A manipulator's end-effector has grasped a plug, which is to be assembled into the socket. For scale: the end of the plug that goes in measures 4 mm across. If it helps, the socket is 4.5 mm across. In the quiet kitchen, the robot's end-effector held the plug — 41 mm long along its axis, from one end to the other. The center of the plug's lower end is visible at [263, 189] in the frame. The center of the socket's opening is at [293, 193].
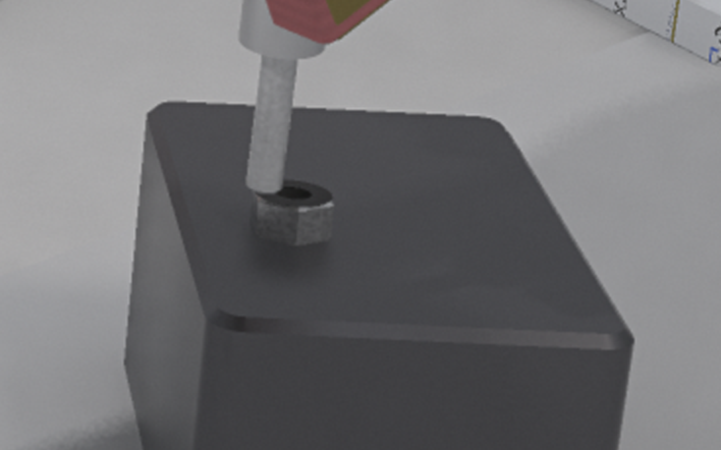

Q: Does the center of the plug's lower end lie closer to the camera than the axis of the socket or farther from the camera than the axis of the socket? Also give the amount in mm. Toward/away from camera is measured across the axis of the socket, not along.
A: Closer, 35.5 mm

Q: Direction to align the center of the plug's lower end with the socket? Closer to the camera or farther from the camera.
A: Farther

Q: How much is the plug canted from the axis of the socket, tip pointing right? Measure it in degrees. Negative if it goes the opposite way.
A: -1.1

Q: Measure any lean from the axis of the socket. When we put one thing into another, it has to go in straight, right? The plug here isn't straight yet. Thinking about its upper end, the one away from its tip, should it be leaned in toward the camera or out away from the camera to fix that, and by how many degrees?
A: Out away from the camera, 5.7 degrees.

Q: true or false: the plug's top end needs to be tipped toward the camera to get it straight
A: false

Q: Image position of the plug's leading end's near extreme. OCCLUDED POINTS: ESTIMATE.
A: [262, 194]

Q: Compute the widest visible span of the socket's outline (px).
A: 37 px

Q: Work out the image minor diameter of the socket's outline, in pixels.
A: 12 px

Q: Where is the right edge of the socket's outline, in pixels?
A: [311, 195]

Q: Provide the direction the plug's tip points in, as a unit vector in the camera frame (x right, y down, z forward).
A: [-0.06, 0.90, 0.43]

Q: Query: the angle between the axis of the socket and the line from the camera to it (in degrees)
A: 70.4°

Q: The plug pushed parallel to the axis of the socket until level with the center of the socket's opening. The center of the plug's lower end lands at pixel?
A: [252, 295]

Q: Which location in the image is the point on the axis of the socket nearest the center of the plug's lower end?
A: [304, 95]
